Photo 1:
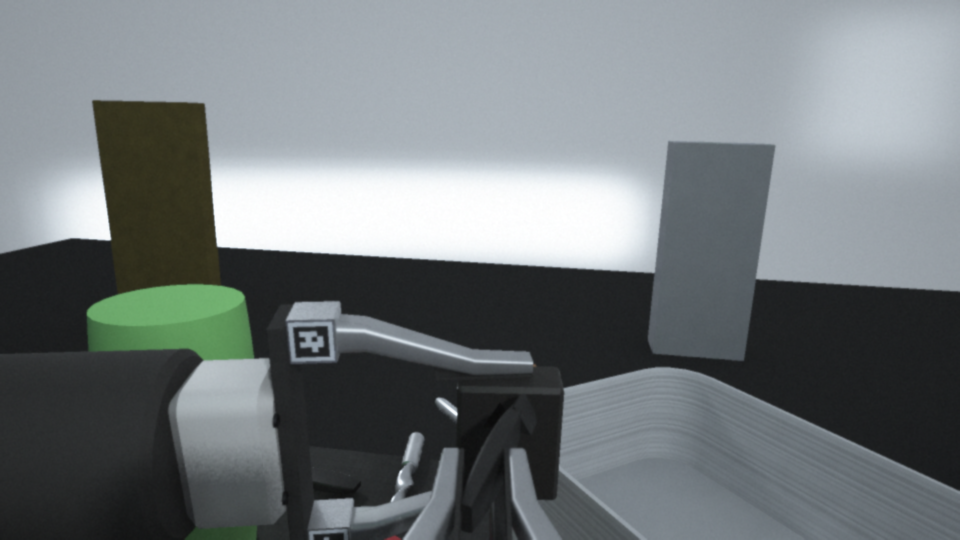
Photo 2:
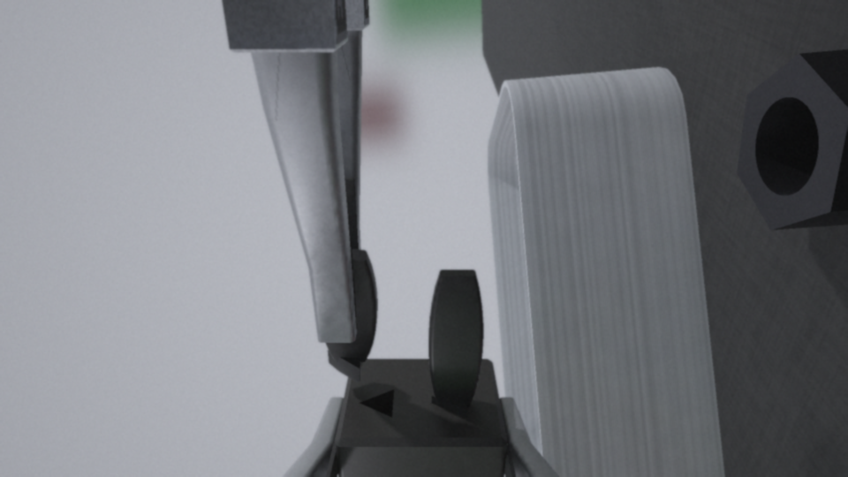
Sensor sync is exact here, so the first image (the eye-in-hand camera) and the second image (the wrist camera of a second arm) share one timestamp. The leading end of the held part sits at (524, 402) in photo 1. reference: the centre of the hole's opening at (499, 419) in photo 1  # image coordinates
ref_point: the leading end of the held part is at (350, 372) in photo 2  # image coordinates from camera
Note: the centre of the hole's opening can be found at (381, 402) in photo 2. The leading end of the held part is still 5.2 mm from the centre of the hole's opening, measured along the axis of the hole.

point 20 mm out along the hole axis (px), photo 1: (500, 451)
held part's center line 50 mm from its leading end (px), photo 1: (474, 500)
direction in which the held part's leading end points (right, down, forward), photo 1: [0.35, -0.38, 0.85]
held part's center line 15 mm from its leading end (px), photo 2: (350, 347)
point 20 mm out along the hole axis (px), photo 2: (379, 352)
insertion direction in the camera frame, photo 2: [0.00, 0.90, 0.44]
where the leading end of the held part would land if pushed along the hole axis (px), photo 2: (351, 384)
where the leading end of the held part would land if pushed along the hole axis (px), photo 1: (523, 395)
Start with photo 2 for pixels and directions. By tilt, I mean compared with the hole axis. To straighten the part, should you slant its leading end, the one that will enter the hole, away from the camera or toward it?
toward
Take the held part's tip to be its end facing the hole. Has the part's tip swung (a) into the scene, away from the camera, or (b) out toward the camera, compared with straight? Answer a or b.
a
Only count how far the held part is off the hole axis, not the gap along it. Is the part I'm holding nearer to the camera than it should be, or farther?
It's farther than it should be.
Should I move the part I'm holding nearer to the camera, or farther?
I should move it nearer.
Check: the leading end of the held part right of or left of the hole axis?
left
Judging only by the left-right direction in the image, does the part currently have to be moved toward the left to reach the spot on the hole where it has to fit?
No
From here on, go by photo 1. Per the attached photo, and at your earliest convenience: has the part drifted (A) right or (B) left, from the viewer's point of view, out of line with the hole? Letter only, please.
A
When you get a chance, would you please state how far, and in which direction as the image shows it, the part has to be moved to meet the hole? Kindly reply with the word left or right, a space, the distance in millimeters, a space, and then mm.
left 9.6 mm
